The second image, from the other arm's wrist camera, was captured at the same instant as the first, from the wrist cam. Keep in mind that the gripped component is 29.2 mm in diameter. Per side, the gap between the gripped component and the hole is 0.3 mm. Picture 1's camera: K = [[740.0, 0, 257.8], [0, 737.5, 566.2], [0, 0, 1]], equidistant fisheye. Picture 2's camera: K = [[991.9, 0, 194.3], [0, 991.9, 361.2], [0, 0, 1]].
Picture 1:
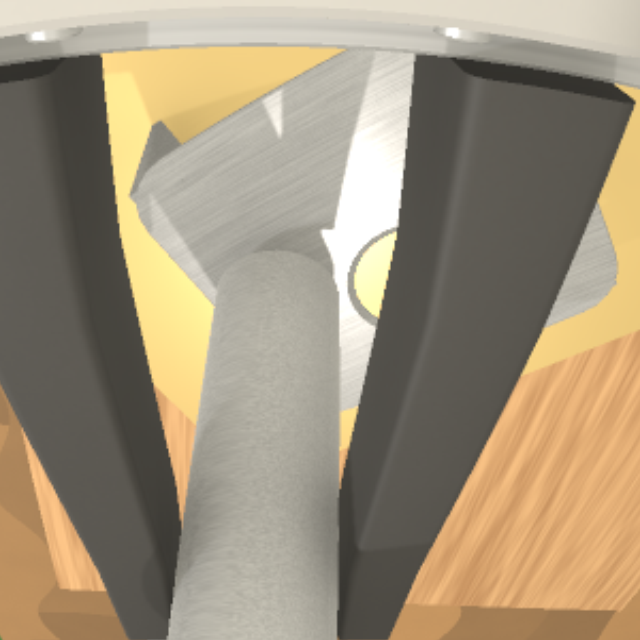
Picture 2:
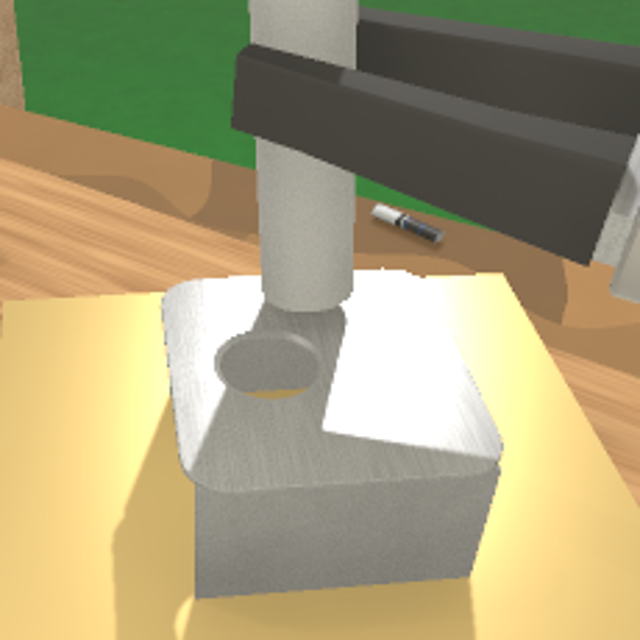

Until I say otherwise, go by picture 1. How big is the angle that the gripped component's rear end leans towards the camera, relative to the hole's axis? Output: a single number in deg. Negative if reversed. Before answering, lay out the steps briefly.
Tip at (277, 297)
50 mm back along its center line: (265, 466)
If it were straight, that would be at (283, 446)
The difference has a component of 19.5 px further from the camera
At about 3.59 px/mm, that's 19.5 / 3.59 = 5.4 mm
Its rear end leans asin(5.4 / 50) = 6° that way, so its tip points nearer to the camera
Final answer: -6

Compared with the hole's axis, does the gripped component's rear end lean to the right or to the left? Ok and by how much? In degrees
5° left

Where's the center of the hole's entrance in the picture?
(415, 281)

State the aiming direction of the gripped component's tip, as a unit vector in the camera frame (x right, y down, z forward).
[0.07, -0.88, 0.46]

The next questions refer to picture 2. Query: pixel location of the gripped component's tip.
(307, 288)

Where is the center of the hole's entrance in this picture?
(269, 363)

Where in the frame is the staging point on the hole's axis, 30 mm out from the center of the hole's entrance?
(275, 282)

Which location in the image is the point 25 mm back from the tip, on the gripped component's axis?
(306, 218)

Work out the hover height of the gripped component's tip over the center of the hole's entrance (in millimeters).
5.5

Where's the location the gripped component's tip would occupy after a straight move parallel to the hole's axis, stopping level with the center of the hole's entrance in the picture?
(305, 302)

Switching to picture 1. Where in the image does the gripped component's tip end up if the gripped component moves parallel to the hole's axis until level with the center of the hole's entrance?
(277, 285)

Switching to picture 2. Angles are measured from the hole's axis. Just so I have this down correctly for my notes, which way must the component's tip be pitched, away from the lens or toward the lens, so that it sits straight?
Away

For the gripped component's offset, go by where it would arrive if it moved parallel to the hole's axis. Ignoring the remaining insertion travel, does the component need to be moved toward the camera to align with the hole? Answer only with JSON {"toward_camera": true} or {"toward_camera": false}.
{"toward_camera": true}
